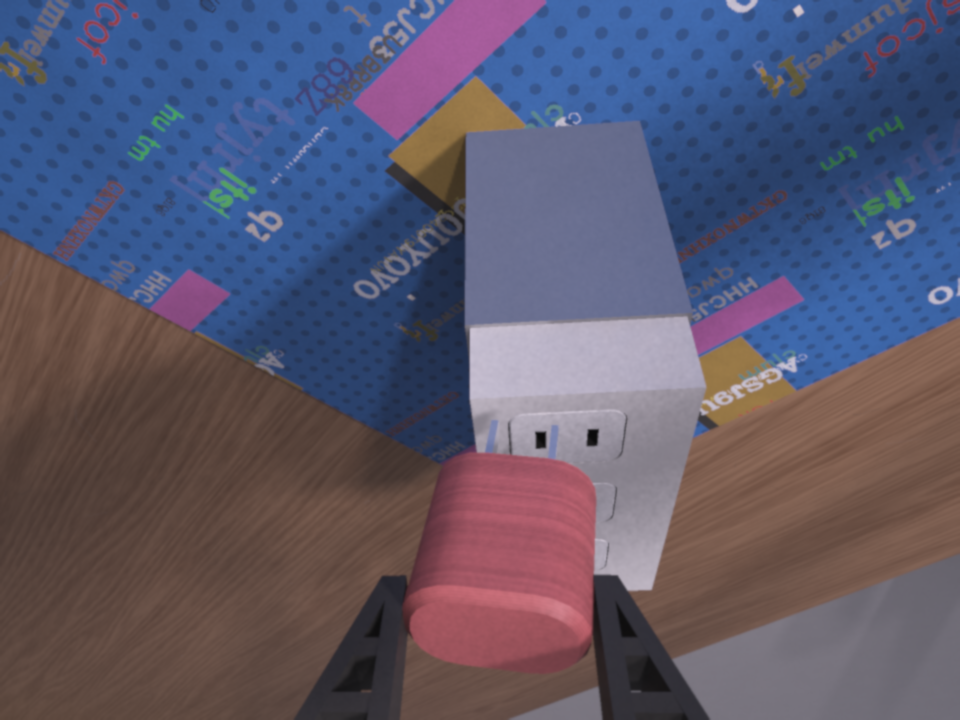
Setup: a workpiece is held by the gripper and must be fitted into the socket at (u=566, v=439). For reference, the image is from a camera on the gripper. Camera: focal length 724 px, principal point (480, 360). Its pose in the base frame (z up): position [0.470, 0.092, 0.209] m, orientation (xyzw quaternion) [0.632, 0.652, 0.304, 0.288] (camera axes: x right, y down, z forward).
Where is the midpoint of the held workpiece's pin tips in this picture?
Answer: (524, 432)
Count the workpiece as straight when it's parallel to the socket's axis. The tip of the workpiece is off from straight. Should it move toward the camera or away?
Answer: toward
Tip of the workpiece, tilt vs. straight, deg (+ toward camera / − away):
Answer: -14°
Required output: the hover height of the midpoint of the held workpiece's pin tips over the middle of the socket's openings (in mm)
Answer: 12.6 mm
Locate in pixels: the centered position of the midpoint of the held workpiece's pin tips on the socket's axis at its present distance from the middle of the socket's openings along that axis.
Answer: (571, 483)
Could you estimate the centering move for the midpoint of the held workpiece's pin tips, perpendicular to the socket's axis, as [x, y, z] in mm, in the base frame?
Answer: [20.7, 12.7, 0.0]
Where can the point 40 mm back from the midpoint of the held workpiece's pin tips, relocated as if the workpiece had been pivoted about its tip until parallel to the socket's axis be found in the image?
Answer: (535, 618)
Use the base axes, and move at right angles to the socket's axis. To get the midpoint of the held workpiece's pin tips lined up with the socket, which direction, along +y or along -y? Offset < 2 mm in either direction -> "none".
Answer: +y
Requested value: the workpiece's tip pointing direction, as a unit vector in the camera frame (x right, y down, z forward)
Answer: [0.15, -0.59, 0.79]
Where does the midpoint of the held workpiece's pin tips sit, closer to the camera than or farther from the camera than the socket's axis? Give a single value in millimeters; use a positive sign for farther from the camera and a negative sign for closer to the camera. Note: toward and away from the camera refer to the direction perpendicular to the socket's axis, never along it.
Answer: -22.4
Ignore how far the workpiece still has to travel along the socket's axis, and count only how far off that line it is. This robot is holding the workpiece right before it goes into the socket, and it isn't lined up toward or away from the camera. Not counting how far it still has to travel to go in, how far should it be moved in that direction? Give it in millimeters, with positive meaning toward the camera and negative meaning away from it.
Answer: -22.4 mm
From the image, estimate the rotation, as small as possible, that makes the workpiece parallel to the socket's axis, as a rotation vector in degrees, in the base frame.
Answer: [-10, 12, 0]
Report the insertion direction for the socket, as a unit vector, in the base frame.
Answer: [0.00, 0.00, -1.00]
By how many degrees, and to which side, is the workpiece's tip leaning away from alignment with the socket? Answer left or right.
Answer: 8 degrees, right
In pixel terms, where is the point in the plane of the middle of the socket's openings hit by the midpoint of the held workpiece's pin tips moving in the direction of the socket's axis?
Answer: (522, 386)
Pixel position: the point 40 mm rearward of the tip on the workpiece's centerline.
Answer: (501, 590)
